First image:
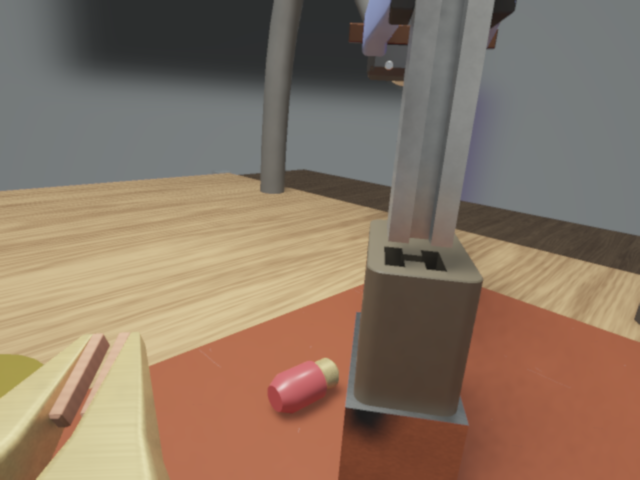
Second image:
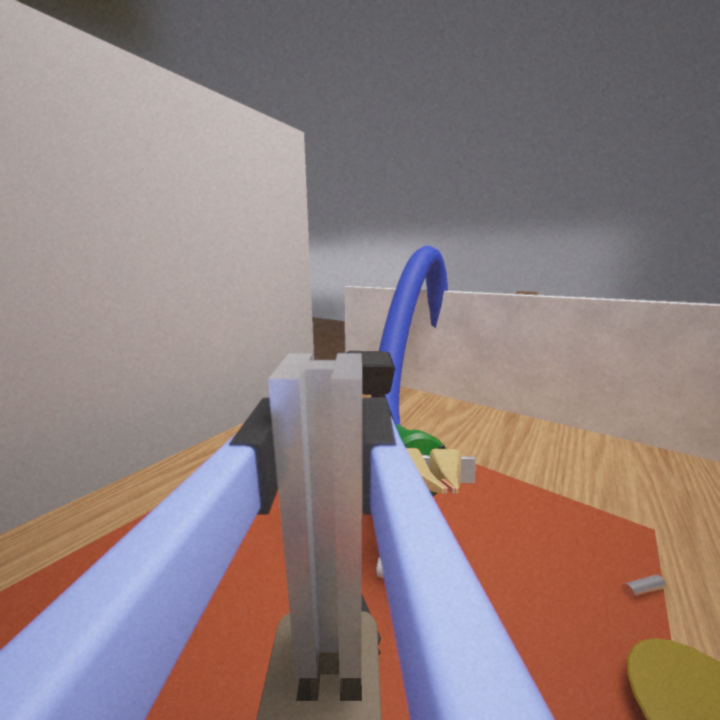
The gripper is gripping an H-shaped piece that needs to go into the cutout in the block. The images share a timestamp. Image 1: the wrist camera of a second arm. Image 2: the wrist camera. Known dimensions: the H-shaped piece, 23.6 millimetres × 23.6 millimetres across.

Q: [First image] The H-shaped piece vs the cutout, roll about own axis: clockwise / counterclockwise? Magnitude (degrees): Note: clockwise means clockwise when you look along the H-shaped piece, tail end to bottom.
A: 0 degrees
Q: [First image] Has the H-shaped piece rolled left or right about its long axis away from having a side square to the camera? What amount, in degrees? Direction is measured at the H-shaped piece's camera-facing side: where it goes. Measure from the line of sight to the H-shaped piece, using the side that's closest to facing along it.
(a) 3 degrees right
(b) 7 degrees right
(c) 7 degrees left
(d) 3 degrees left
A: b
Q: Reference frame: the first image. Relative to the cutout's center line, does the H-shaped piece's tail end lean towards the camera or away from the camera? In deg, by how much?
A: 0 degrees
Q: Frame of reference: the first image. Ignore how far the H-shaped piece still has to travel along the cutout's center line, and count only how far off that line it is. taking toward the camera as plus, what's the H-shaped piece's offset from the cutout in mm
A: +1.3 mm
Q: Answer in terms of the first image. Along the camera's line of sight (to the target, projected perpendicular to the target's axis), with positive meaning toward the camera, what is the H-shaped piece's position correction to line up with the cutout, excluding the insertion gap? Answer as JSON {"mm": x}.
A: {"mm": -1.3}
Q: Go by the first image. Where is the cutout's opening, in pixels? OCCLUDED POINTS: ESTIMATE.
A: (413, 258)
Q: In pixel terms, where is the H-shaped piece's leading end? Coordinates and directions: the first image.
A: (417, 235)
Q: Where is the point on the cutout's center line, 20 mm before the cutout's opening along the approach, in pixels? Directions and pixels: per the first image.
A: (420, 211)
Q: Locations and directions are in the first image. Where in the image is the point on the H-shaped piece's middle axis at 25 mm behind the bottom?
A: (425, 173)
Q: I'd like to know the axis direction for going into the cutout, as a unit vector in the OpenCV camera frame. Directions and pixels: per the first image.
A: [-0.06, 0.95, 0.31]
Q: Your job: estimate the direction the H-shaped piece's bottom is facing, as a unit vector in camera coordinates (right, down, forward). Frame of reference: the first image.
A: [-0.06, 0.95, 0.31]
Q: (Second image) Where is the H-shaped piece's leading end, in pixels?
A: (331, 640)
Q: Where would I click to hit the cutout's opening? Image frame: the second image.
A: (331, 661)
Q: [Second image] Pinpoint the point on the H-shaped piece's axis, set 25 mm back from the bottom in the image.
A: (329, 592)
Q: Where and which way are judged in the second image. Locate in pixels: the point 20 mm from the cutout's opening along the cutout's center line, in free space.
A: (330, 625)
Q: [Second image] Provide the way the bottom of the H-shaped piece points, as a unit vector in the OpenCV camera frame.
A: [0.00, 0.96, 0.29]
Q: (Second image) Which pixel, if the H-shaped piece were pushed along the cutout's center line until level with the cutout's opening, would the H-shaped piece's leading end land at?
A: (331, 657)
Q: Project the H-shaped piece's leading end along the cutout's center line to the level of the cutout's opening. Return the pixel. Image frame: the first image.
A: (413, 259)
